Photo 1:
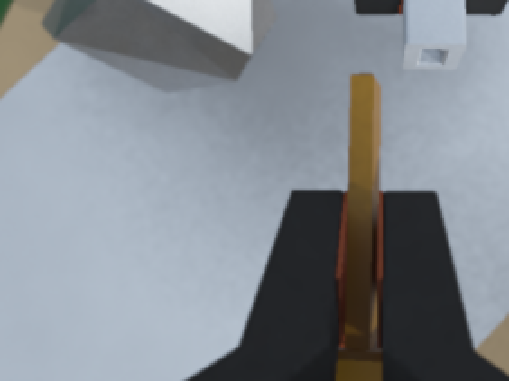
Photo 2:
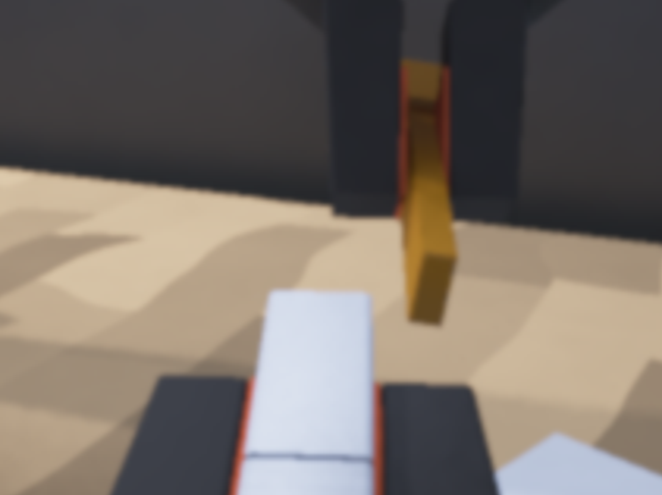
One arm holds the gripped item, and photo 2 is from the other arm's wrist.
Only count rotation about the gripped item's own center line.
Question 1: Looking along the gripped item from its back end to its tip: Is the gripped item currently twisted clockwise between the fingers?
No
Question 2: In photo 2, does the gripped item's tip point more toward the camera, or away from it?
Toward
